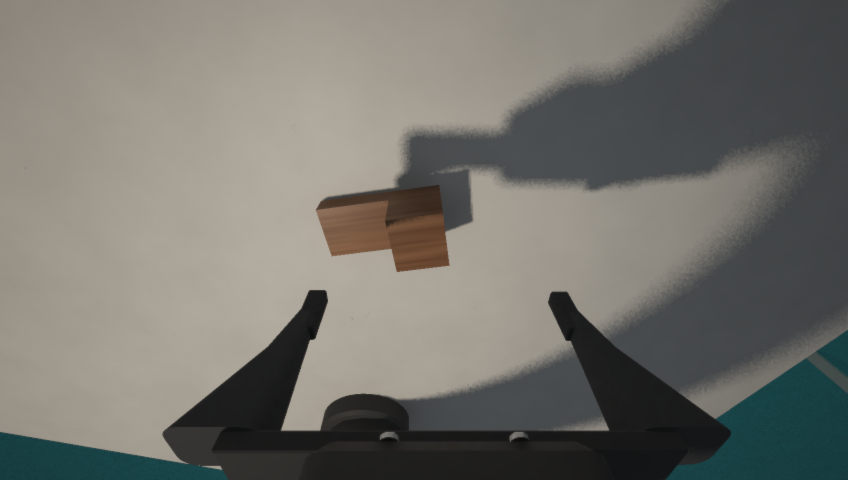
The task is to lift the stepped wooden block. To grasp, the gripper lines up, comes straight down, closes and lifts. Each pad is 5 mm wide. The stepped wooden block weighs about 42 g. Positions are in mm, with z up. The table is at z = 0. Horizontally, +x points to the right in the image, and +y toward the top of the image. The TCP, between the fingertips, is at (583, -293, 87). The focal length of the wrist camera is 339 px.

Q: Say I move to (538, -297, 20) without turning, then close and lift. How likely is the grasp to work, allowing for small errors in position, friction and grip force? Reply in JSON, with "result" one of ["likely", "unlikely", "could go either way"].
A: {"result": "could go either way"}

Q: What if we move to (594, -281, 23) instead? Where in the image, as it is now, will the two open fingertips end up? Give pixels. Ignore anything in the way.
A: (368, 209) and (537, 211)

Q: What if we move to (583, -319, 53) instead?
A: (347, 290) and (522, 291)

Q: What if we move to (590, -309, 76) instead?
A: (350, 304) and (549, 306)

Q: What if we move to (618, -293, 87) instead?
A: (403, 295) and (623, 296)
